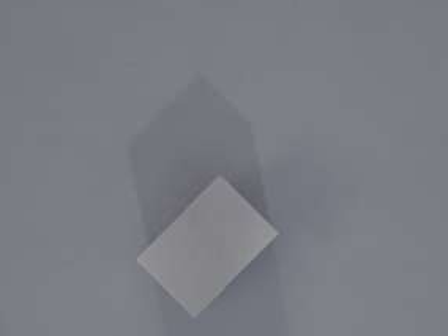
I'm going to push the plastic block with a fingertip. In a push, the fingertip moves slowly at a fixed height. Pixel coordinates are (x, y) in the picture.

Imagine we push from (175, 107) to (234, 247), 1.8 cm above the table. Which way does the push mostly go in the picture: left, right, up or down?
down

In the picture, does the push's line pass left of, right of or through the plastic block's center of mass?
Right of it

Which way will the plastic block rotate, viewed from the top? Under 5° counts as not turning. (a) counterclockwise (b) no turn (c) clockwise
c
